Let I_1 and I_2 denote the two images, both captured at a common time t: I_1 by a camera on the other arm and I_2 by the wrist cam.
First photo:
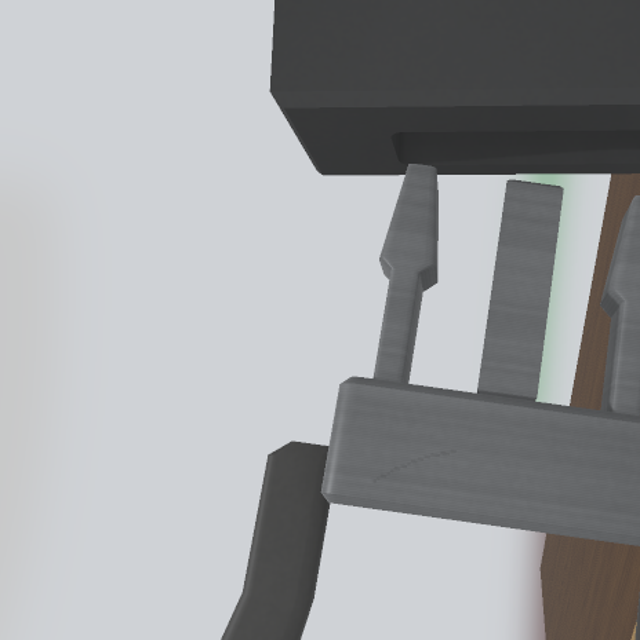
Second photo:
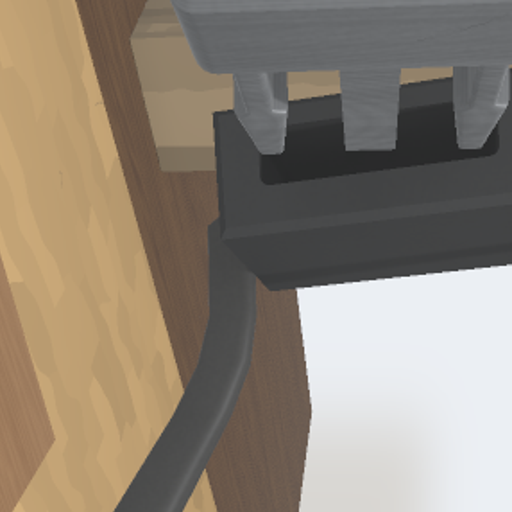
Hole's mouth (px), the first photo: [533, 148]
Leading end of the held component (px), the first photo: [532, 195]
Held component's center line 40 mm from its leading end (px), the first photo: [489, 517]
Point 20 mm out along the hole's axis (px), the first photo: [532, 304]
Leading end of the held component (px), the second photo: [370, 122]
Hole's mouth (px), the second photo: [375, 141]
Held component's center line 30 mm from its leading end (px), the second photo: [369, 5]
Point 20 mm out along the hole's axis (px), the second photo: [355, 74]
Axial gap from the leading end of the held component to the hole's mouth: 6.1 mm
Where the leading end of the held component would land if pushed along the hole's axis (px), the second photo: [375, 141]
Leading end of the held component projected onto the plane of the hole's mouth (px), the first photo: [533, 148]
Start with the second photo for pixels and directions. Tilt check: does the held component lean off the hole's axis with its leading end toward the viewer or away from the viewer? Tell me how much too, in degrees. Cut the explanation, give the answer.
Away, 3.7°
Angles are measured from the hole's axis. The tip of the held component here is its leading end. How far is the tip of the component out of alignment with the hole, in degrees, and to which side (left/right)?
6.3 degrees, left
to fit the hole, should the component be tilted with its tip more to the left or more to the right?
right
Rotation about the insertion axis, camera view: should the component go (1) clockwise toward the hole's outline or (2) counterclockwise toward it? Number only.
2
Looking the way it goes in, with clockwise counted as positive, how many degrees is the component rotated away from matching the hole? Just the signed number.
+3.4
